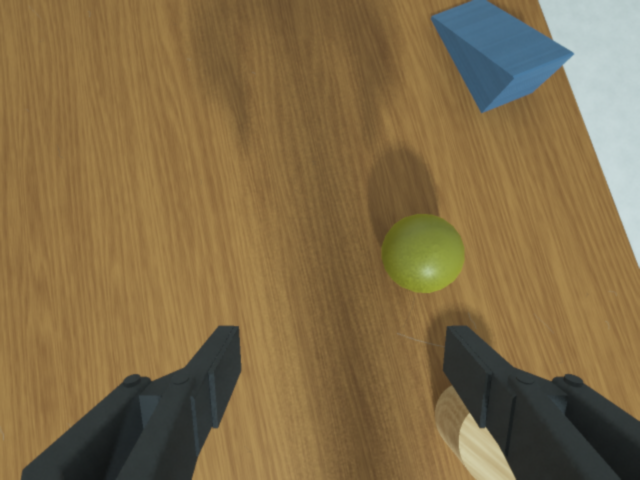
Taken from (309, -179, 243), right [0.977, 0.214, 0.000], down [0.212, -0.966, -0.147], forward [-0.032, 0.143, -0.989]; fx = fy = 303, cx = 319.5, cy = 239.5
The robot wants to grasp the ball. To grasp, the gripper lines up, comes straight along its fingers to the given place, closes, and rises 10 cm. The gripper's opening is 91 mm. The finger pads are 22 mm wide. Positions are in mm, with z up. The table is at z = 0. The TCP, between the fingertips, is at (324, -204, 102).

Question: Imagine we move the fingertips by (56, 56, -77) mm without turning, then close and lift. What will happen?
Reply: It's held firmly, and lifts cleanly.

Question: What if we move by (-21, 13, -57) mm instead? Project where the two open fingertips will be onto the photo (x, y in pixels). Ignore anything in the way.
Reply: (237, 302) and (378, 302)

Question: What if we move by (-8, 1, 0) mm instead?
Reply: (224, 341) and (427, 341)

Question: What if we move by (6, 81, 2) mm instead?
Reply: (293, 179) and (483, 179)

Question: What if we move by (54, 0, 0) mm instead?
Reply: (358, 375) and (565, 375)

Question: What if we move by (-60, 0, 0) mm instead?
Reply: (111, 318) and (312, 318)

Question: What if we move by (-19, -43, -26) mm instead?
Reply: (197, 415) and (374, 415)

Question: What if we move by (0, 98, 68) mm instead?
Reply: (266, 32) and (601, 32)
